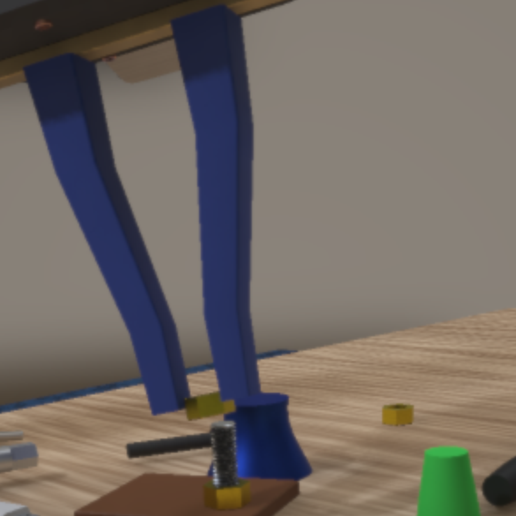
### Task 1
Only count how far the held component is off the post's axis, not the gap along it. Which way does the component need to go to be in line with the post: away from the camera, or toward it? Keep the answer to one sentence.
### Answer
It needs to go away from the camera.
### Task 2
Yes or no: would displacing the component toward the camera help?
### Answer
No
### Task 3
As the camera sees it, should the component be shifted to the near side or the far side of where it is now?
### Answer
the far side
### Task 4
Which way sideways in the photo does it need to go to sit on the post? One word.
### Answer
right
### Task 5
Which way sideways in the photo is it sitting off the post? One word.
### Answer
left
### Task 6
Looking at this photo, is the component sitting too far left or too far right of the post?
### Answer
It's sitting too far left.
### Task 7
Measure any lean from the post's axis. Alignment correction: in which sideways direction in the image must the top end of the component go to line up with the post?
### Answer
Right
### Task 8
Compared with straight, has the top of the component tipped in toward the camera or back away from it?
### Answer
It has tipped 9.8 degrees back away from the camera.
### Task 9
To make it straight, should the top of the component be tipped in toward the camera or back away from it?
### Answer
It should be tipped 9.8 degrees in toward the camera.
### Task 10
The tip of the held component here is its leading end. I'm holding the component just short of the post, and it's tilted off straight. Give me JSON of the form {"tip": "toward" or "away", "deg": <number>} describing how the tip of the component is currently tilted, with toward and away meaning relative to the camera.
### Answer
{"tip": "toward", "deg": 9.8}
